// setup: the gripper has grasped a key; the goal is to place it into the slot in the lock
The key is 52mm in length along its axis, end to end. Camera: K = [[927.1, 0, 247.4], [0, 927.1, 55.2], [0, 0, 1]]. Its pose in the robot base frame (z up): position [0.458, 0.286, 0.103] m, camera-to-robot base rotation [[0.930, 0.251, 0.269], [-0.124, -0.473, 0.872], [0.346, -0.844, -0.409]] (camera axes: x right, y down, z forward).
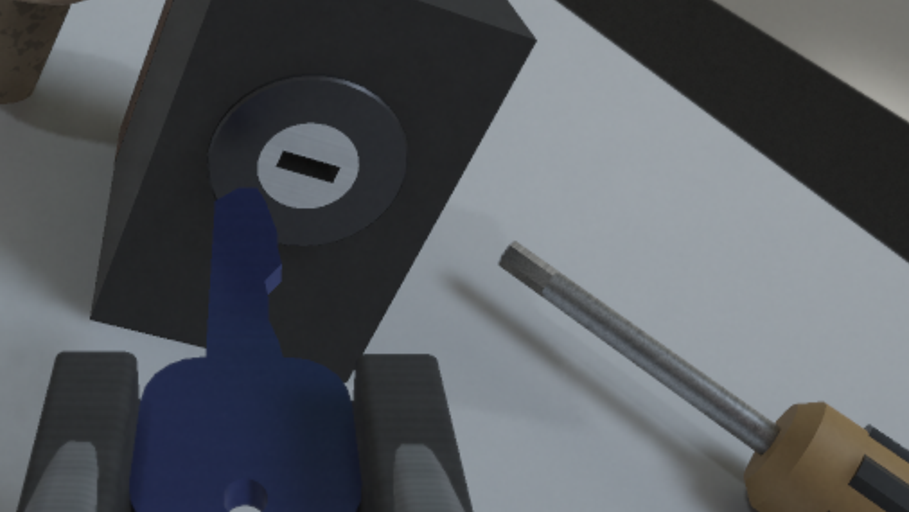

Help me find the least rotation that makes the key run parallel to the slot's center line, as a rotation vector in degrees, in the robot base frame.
[-1, 0, 2]
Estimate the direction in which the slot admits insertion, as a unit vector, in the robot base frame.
[0.09, 1.00, 0.00]
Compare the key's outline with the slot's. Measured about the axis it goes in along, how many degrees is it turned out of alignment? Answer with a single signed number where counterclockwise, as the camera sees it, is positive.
+20 degrees
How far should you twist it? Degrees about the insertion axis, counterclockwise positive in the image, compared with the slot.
-20
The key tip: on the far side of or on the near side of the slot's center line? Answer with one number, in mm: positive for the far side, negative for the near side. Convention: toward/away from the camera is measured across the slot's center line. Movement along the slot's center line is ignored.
-1.8
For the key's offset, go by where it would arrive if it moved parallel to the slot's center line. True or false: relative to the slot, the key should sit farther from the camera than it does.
True
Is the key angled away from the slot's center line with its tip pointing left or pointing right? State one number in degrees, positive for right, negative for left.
3
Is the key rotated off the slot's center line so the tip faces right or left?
Right
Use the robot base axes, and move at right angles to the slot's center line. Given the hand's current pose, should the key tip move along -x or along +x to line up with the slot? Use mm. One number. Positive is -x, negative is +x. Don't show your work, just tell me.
-8.7
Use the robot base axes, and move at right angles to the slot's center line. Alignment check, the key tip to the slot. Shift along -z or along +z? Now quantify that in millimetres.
+z, 2.4 mm
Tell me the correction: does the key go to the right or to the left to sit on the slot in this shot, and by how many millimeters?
To the right, 8.9 millimeters
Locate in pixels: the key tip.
(247,196)
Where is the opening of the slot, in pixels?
(308,166)
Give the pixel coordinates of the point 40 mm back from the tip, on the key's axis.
(245,440)
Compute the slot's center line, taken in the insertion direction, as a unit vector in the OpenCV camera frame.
[-0.04, -0.45, 0.89]
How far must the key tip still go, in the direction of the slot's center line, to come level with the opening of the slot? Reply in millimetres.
7.8 mm
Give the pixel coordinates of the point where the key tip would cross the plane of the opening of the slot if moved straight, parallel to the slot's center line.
(245,164)
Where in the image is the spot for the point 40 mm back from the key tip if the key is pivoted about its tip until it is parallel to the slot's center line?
(264,437)
